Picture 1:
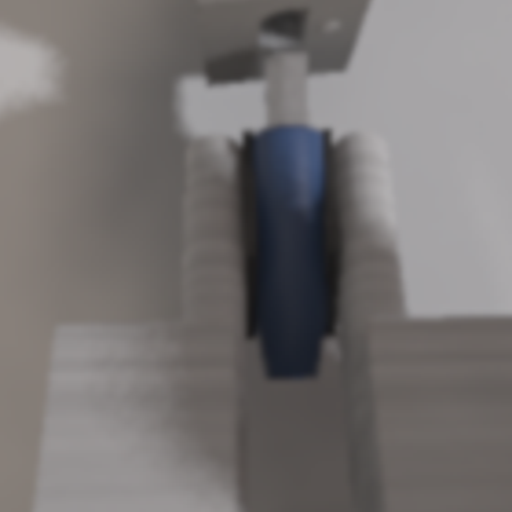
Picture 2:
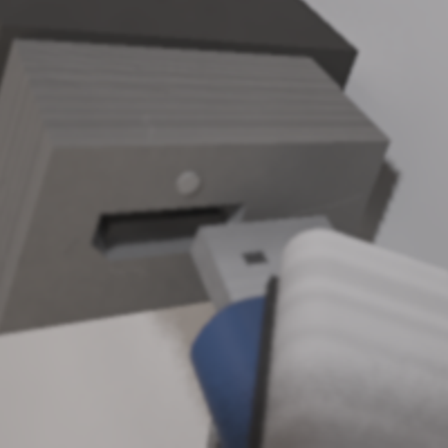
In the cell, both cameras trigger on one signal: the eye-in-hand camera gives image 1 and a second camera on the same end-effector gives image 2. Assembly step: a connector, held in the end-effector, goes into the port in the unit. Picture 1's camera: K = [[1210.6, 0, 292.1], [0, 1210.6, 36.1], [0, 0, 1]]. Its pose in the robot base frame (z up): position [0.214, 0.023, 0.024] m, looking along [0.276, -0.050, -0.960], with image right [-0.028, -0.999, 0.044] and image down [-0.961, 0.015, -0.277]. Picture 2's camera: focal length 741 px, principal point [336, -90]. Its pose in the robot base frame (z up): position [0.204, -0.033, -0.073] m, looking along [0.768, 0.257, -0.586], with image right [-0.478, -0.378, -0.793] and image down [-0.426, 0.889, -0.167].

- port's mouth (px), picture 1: [282, 29]
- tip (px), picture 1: [284, 66]
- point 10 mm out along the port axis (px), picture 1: [294, 116]
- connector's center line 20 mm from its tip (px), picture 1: [287, 237]
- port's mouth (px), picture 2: [170, 231]
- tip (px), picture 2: [256, 237]
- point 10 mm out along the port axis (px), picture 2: [211, 314]
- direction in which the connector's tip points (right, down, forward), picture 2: [-0.48, -0.43, 0.77]
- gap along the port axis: 2 mm
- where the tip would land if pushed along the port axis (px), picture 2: [247, 222]
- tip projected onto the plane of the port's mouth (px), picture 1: [282, 49]
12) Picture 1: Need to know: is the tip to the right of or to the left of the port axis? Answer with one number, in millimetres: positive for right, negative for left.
0
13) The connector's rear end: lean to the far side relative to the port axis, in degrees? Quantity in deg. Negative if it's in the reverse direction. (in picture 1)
0
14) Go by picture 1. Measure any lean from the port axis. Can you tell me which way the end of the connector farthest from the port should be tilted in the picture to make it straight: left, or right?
Right
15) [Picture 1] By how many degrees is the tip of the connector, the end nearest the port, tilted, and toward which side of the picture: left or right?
6° to the right
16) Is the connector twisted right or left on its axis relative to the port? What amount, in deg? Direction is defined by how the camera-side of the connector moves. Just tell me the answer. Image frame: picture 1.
0 deg
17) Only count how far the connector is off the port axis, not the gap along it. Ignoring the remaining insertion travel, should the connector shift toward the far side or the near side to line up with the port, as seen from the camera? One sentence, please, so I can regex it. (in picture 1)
It should shift toward the near side.
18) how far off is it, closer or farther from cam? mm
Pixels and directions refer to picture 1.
farther, 8 mm
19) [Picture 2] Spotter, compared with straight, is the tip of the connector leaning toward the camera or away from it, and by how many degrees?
Toward the camera, 5°
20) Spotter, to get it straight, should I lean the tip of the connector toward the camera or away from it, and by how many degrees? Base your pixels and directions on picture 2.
Away from the camera, 5°
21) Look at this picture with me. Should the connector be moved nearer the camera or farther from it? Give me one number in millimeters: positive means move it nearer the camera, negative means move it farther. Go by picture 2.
+5 mm
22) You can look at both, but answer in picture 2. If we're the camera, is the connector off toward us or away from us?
away from us
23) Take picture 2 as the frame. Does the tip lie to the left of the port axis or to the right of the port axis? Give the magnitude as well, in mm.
6 mm right
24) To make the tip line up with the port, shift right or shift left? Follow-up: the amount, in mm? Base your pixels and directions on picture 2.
6 mm left
